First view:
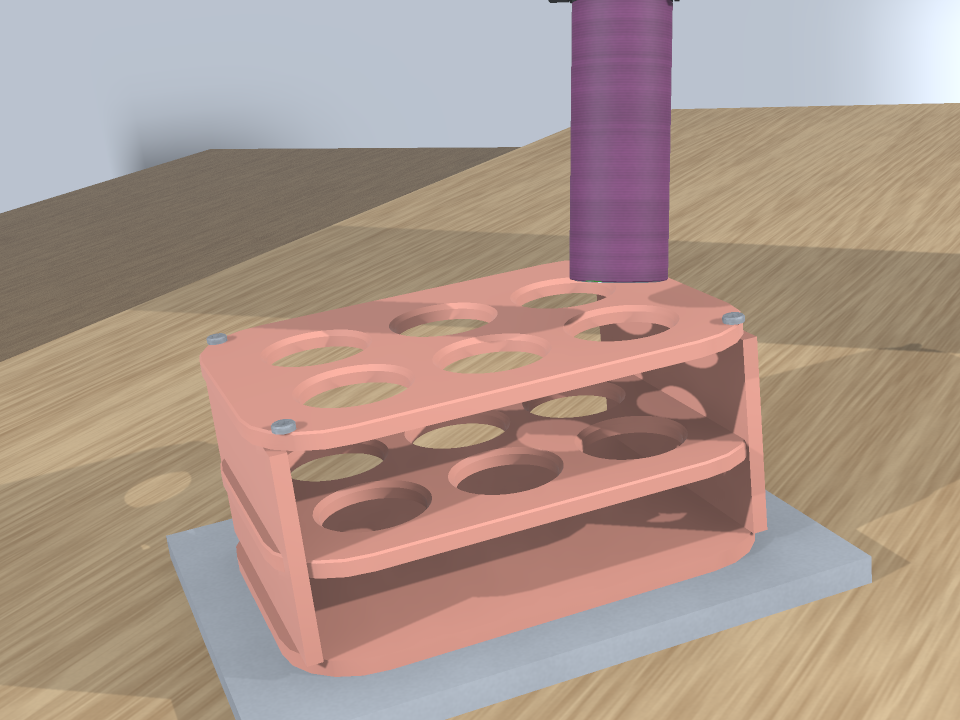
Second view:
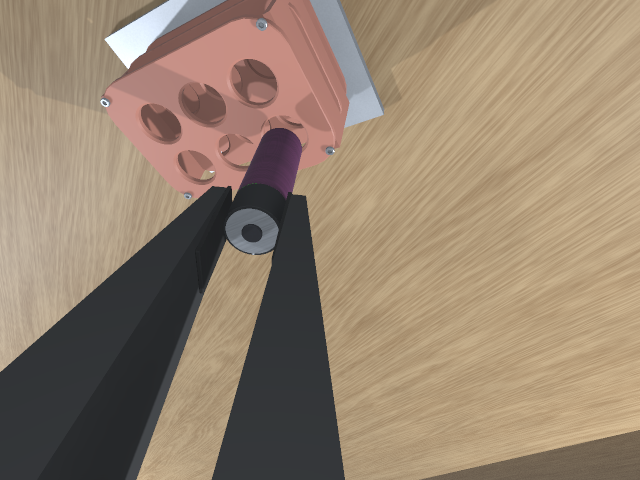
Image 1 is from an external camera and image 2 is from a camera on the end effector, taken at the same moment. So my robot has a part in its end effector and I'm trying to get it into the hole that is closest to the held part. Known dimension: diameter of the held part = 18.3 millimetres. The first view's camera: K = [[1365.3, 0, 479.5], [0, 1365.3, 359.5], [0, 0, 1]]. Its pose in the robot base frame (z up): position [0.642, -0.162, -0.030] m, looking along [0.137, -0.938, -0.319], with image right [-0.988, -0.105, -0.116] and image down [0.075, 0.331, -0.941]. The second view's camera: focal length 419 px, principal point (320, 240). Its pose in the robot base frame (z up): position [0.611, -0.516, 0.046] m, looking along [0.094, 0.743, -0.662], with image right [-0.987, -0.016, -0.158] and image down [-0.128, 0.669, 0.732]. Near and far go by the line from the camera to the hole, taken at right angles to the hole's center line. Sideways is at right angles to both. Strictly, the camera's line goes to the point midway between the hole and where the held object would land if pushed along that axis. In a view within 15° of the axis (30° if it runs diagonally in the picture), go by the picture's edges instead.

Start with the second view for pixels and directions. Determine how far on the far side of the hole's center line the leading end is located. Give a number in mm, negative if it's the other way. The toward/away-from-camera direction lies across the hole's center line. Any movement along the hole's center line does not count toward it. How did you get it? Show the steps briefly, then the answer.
The second view: leading end at (281, 147), hole at (284, 136)
The first view: leading end at (618, 280), hole at (620, 322)
Let g be the gap along the axis, d the offset away from the second view's camera, and s the offset to the right in the second view
s ≈ 0.3 mm
In the second view it looks 5.1 mm out along the axis: 0.6 g + 0.8 d = 5.1
In the first view it looks 7.8 mm out along the axis: 0.95 g - 0.28 d - 0.11 s = 7.8
Solving: g = 8.3 mm, d = 0.2 mm
Answer: 0.2
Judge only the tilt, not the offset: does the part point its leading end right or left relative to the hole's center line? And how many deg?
1 degree left
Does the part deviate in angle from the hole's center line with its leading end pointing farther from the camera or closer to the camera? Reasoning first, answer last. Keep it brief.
If it were straight, the part would be seen about 38° from end-on
It's seen about 24° from end-on
Its back end leans 38 - 24 = 14° closer to the camera, so its leading end points farther from the camera
Answer: farther
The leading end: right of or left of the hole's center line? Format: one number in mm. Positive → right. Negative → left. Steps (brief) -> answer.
Leading end at (281, 147), hole at (284, 136)
Gap along the axis ≈ 8.3 mm
Pushed straight in, it lands at (285, 137)
Its miss has a component of 0.7 px right
Scale that way ≈ 2.28 px/mm
Offset = 0.7 / 2.28 = 0.3 mm
Answer: 0.3
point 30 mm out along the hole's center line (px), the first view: (607, 165)
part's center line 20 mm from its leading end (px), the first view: (619, 172)
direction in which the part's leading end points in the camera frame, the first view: [0.00, 0.99, 0.12]
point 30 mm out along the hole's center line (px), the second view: (268, 179)
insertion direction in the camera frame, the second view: [0.16, -0.73, 0.66]
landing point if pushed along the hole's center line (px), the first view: (622, 322)
